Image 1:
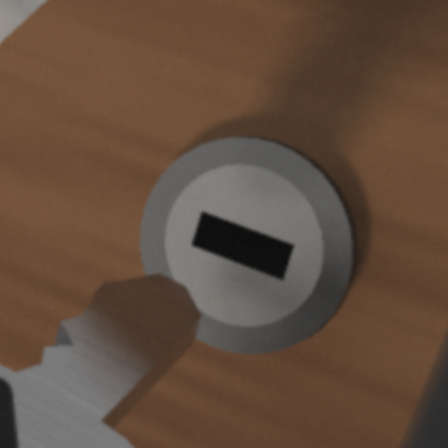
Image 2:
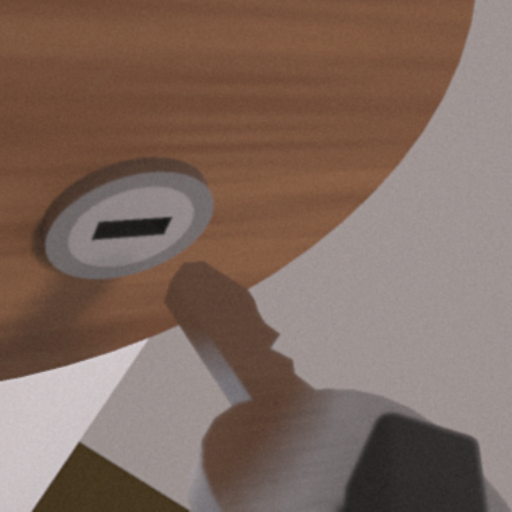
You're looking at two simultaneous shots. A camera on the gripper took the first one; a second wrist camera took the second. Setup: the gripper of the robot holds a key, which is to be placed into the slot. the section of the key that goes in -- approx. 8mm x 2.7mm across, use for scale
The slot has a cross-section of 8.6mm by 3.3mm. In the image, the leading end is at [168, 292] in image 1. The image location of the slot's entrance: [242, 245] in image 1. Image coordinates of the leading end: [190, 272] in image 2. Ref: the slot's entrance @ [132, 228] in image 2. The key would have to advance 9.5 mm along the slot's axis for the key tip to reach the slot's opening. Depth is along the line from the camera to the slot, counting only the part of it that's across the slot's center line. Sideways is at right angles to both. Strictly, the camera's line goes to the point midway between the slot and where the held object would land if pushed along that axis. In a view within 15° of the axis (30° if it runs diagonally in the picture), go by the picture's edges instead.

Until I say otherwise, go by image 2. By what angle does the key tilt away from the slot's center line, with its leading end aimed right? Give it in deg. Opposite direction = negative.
-9
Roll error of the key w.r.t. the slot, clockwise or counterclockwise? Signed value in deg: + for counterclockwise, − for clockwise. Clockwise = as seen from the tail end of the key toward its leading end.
-5
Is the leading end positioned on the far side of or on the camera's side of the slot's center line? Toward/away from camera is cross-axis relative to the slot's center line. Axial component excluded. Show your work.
Image 2: leading end at [190, 272], slot at [132, 228]
Image 1: leading end at [168, 292], slot at [242, 245]
Let g be the gap along the axis, d the offset away from image 2's camera, and s the offset to the right in image 2
s ≈ 4.0 mm
In image 2 it looks 6.4 mm out along the axis: 0.83 g + 0.55 d - 0.01 s = 6.4
In image 1 it looks 2.1 mm across the axis (down is positive): -0.99 d - 0.11 s = 2.1
Solving: g = 9.5 mm, d = -2.6 mm
Answer: Camera's side
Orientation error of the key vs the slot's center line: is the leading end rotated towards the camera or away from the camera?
Away
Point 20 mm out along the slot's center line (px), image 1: [164, 266]
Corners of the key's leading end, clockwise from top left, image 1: [159, 272], [185, 285], [177, 312], [151, 299]
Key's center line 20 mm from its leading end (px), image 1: [51, 403]
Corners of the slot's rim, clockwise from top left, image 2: [98, 221], [172, 216], [163, 234], [90, 240]
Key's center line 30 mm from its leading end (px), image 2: [335, 477]
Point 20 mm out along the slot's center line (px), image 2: [191, 383]
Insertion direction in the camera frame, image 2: [-0.42, -0.76, 0.50]
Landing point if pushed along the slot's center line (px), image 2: [162, 202]
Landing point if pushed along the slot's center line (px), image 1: [204, 281]
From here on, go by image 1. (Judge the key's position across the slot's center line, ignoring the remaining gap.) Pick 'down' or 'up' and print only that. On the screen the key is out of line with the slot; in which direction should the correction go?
up
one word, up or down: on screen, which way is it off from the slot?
down
